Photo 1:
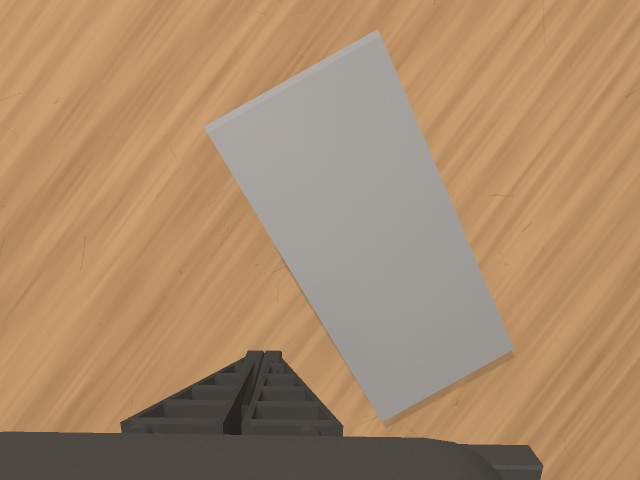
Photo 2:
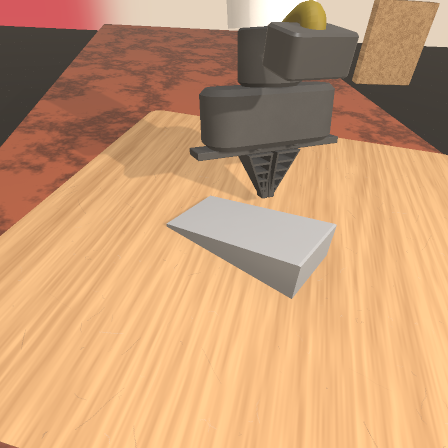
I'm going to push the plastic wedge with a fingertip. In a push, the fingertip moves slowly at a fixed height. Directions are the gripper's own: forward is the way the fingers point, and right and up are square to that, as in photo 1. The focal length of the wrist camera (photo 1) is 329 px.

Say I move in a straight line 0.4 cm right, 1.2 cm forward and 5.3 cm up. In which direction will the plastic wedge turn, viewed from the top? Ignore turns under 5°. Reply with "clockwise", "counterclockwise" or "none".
clockwise

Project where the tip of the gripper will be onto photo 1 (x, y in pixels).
[277, 208]

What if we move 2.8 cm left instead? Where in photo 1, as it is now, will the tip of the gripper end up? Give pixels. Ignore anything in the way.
[187, 361]

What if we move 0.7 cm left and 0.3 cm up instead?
[245, 355]

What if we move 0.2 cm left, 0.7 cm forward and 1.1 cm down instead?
[264, 375]

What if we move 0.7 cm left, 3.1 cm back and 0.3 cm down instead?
[221, 444]

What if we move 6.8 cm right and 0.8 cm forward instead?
[445, 352]
